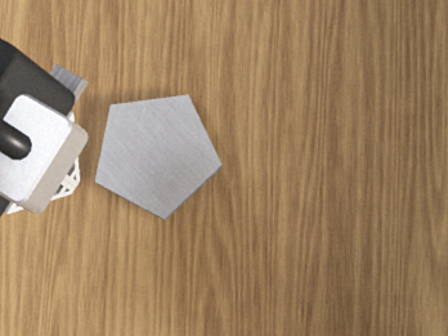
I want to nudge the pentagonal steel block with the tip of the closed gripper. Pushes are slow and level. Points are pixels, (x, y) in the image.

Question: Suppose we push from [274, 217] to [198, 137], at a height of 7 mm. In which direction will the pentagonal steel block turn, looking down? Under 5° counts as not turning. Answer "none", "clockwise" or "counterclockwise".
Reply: counterclockwise
